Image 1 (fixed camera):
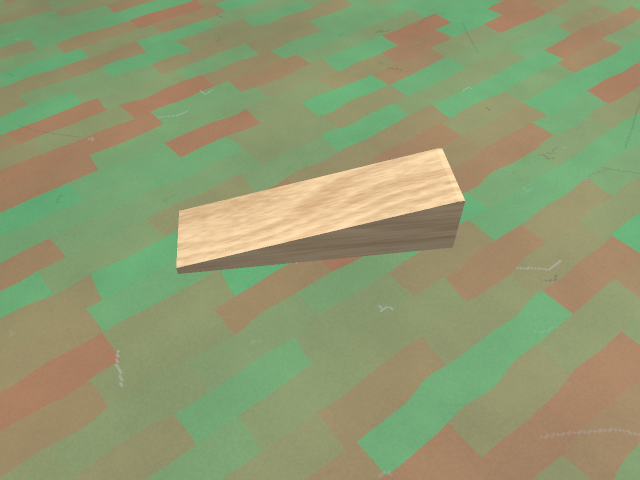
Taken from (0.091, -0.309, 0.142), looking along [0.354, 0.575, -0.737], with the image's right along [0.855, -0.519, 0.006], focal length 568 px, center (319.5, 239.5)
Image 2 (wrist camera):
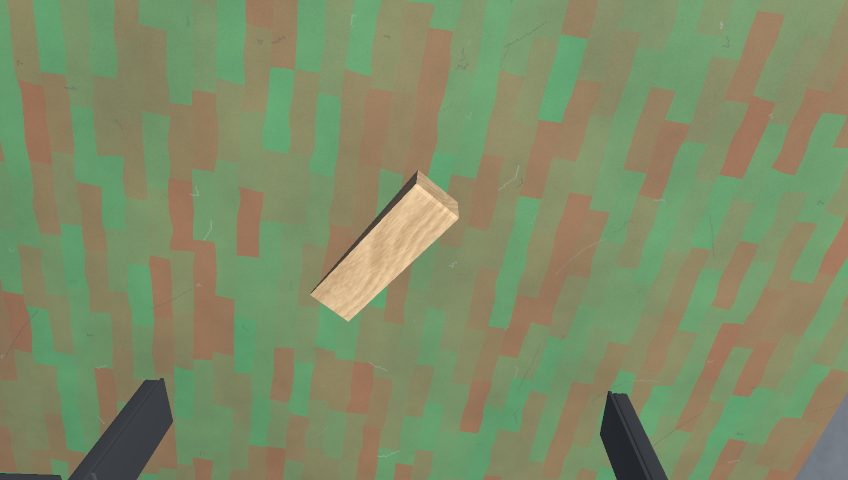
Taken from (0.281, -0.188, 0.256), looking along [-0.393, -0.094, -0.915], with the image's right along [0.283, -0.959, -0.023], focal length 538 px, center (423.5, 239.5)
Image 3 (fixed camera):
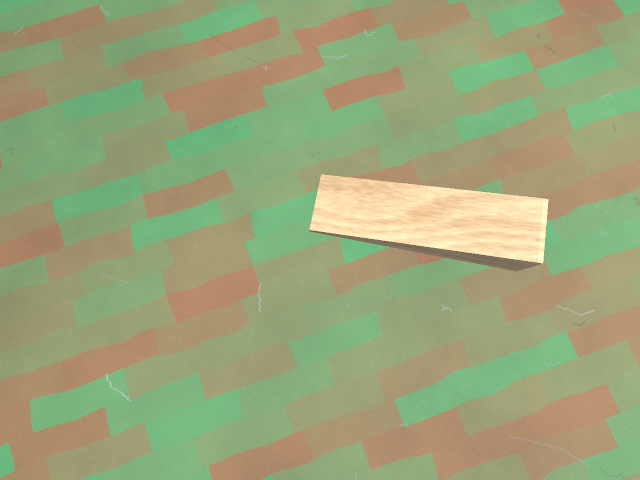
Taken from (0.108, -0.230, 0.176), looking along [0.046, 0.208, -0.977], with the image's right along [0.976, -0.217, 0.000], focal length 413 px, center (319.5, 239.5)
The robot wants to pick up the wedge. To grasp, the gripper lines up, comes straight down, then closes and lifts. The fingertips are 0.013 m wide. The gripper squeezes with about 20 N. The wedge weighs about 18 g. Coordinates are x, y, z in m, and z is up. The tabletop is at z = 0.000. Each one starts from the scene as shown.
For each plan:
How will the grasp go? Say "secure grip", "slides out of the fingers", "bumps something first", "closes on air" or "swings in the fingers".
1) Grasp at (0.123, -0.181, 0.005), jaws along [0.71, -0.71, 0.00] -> slides out of the fingers
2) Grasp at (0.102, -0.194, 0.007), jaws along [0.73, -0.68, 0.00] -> closes on air
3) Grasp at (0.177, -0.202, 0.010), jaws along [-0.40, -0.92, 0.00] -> secure grip
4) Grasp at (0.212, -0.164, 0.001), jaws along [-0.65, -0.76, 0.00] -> bumps something first
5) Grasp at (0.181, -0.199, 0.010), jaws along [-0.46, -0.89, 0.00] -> secure grip
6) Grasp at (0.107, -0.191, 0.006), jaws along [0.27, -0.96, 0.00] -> closes on air
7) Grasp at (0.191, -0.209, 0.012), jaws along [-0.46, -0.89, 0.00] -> secure grip
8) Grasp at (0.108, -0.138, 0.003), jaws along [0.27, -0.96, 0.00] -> bumps something first
